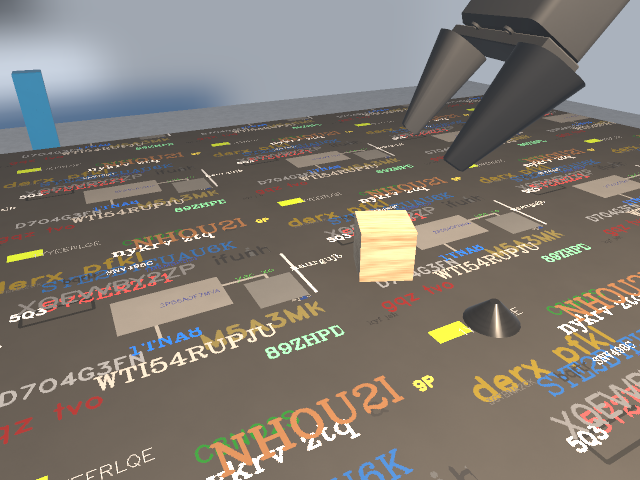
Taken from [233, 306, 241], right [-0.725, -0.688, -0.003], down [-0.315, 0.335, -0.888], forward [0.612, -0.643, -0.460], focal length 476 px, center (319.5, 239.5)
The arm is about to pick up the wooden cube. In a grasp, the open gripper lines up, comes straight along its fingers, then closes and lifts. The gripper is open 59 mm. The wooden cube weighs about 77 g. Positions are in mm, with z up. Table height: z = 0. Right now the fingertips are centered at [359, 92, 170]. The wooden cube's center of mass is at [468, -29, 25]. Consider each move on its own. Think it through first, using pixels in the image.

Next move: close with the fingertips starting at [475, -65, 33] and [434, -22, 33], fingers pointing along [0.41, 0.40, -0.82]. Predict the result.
Open fingertips: [399, 224] and [409, 252]
Their height above the table: 33 mm
Way in: clear.
The fingers overlap it by 18 mm from their tips.
Width at the pads: 50 mm
Once gripped, the pads press on it head-on.
Weight: about 77 g
Center of mass: [383, 245]
The pads can hold that.
Answer: It's held firmly, and lifts cleanly.

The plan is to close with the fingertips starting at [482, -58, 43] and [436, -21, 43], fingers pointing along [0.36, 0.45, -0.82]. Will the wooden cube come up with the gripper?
Open fingertips: [390, 215] and [407, 242]
Their height above the table: 43 mm
Way in: clear.
The fingers overlap it by 13 mm from their tips.
Width at the pads: 51 mm
Once gripped, the pads press on it head-on.
Weight: about 77 g
Center of mass: [383, 245]
The pads can hold that.
Answer: Yes

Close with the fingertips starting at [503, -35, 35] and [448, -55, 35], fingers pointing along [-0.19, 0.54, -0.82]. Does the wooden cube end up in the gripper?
Open fingertips: [359, 223] and [417, 233]
Their height above the table: 35 mm
Way in: clear.
The fingers overlap it by 22 mm from their tips.
They meet a corner or a slope.
That's too steep for friction to hold.
Answer: No.

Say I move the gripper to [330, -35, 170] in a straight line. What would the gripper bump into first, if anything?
Path of the gripper's tip: [427, 145] to [570, 114]
Height above the table: 170 mm to 170 mm
Nothing is in the way.
Answer: Nothing

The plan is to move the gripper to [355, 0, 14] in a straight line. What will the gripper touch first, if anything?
Path of the gripper's tip: [427, 145] to [475, 316]
Height above the table: 170 mm to 14 mm
Nothing is in the way.
Answer: Nothing

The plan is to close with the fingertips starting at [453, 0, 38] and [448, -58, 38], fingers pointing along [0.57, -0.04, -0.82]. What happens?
Open fingertips: [377, 249] and [418, 229]
Their height above the table: 38 mm
Way in: clear.
The fingers overlap it by 19 mm from their tips.
They meet a corner or a slope.
That's too steep for friction to hold.
Answer: It slips out as the fingers close.
